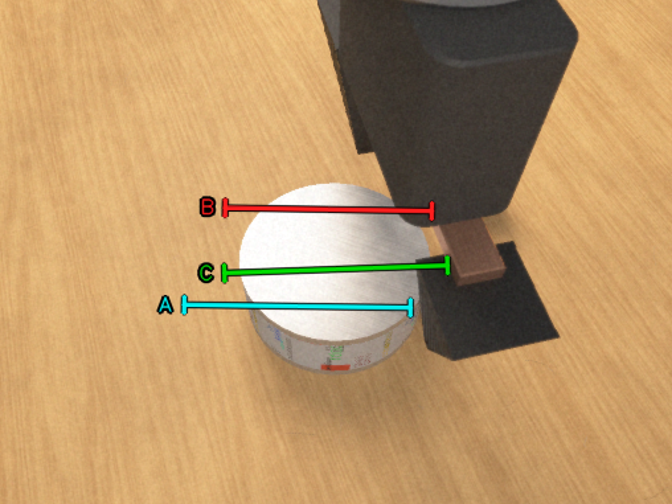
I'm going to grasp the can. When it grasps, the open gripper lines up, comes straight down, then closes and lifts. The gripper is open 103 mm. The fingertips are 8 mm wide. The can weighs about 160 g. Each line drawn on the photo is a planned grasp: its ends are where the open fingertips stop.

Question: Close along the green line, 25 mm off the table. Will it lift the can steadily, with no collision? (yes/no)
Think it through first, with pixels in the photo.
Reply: Open fingertips: (224, 273) and (447, 265)
Way in: clear.
The fingers overlap it by 10 mm from their tips.
Width at the pads: 84 mm
Once gripped, the pads press on it head-on.
Weight: about 160 g
Center of mass: (334, 276), 1 mm horizontally from the middle of where it's gripped
The pads can hold that.
Answer: yes
